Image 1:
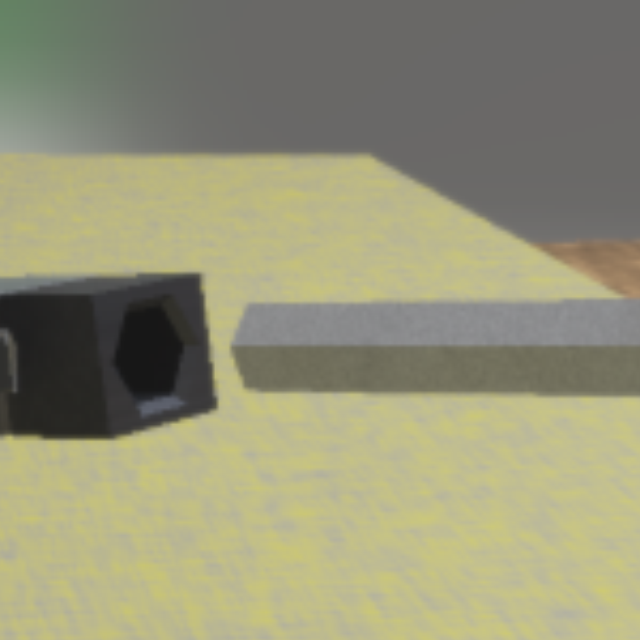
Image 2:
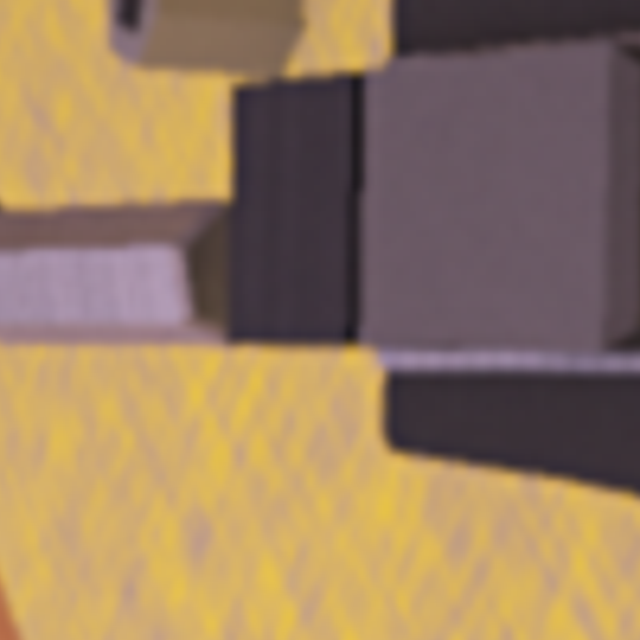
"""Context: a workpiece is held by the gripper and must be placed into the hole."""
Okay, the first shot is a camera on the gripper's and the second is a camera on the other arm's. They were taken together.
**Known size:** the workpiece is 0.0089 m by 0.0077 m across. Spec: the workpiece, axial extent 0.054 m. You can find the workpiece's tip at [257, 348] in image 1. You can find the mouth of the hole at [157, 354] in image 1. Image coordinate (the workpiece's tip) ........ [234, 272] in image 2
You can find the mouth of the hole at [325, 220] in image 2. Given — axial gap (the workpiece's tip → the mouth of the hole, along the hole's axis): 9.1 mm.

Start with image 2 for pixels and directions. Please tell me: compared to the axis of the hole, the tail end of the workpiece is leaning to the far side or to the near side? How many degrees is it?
0.0 degrees

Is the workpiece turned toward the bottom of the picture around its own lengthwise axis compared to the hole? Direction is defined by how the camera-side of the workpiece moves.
yes

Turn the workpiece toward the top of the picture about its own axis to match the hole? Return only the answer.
yes

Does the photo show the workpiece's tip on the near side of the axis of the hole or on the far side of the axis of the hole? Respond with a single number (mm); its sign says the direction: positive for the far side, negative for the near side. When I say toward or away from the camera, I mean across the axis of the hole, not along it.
-0.3
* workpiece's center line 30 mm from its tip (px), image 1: [545, 348]
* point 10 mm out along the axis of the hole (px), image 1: [245, 354]
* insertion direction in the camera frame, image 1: [-0.89, -0.03, 0.45]
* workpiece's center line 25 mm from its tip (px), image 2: [23, 276]
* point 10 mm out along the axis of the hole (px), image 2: [228, 224]
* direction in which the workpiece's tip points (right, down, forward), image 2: [0.59, 0.03, -0.81]
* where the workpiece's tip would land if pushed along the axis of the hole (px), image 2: [322, 271]
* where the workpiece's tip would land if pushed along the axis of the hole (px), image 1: [178, 348]
